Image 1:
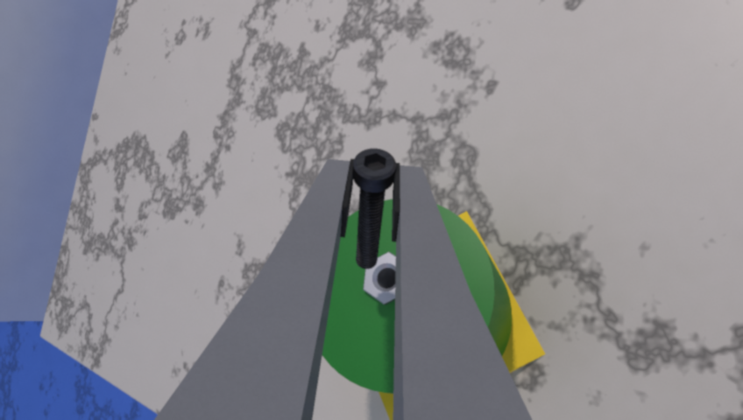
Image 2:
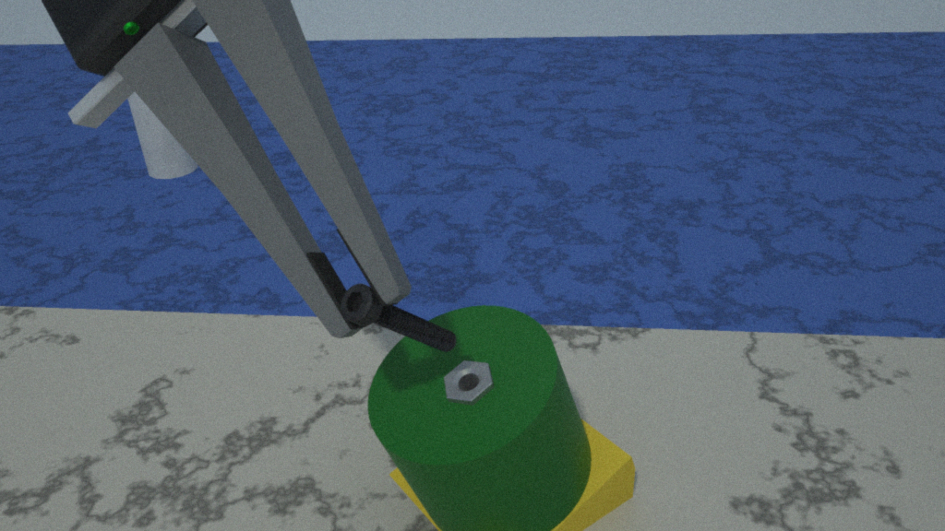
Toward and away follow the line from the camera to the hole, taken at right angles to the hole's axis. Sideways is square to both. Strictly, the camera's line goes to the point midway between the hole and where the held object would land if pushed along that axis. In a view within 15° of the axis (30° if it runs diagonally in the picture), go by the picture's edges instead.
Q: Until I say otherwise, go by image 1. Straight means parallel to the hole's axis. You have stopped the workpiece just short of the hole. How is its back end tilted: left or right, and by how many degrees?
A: Right, 21°
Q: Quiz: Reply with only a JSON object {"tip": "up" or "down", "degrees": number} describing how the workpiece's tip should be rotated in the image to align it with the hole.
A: {"tip": "up", "degrees": 18}
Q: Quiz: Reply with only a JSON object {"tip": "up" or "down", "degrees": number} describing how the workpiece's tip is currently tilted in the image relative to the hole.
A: {"tip": "down", "degrees": 18}
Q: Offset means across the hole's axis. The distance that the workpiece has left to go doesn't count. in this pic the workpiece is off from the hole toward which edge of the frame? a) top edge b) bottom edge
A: a
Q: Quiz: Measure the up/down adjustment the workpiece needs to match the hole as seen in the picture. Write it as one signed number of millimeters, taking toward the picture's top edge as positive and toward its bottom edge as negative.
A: -1 mm
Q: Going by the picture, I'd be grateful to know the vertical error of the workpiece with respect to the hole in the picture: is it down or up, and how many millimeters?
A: Up, 1 mm
